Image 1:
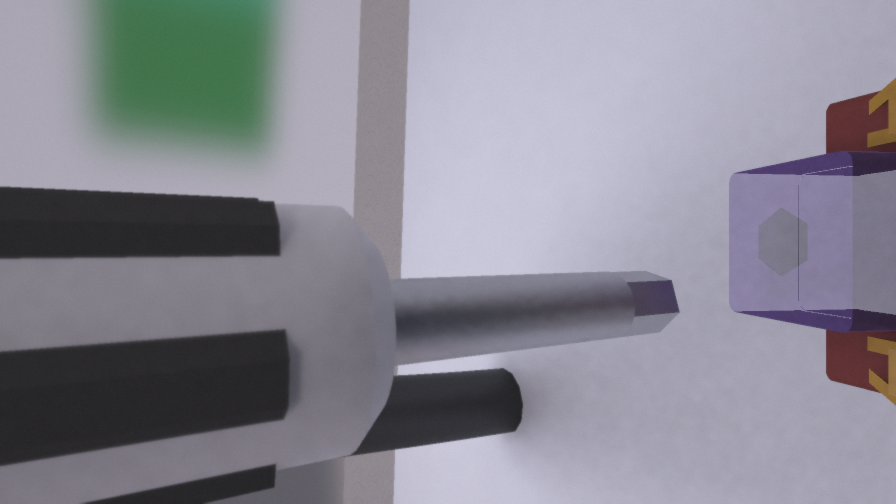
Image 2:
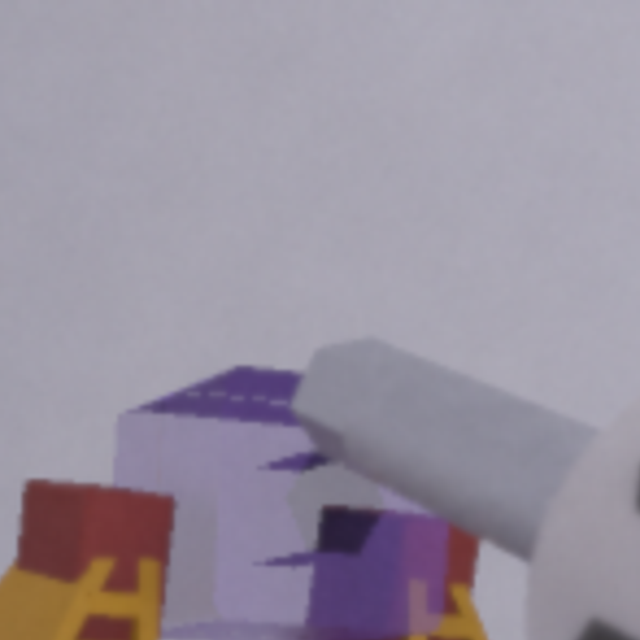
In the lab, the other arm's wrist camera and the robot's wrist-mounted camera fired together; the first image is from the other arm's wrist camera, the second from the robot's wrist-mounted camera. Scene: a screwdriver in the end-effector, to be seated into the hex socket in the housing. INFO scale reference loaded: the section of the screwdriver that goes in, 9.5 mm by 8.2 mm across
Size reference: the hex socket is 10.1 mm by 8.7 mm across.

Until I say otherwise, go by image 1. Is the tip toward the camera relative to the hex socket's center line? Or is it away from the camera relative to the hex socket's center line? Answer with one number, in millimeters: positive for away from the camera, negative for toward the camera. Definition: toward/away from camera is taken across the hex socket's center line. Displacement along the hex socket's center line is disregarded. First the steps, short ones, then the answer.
Image 1: tip at [655, 300], hex socket at [781, 242]
Image 2: tip at [341, 394], hex socket at [336, 502]
Let g be the gap along the axis, d the offset away from image 1's camera, and s the offset downward in image 1
s ≈ 8.6 mm
In image 1 it looks 15.8 mm out along the axis: 0.74 g + 0.67 d - 0.05 s = 15.8
In image 2 it looks -8.1 mm across the axis (down is positive): -0.97 d - 0.23 s = -8.1
Solving: g = 16.2 mm, d = 6.3 mm
Answer: +6.3

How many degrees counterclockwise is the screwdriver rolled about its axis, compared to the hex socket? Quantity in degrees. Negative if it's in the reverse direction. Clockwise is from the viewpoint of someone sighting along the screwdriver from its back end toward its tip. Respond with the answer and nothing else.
+16

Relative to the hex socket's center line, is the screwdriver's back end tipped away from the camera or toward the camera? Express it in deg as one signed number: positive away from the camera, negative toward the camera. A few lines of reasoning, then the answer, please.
If it were straight, the screwdriver would be seen about 60° from end-on
It's seen about 39° from end-on
Its back end leans 60 - 39 = 21° toward the camera, so its tip points away from the camera
Answer: -21
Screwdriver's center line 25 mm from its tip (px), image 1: [523, 311]
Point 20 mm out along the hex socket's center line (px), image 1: [652, 241]
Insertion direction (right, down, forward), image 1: [0.99, 0.00, 0.13]
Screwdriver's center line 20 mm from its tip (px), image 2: [467, 452]
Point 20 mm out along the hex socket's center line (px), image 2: [461, 471]
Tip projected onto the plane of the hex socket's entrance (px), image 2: [248, 426]
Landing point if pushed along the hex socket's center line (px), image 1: [751, 299]
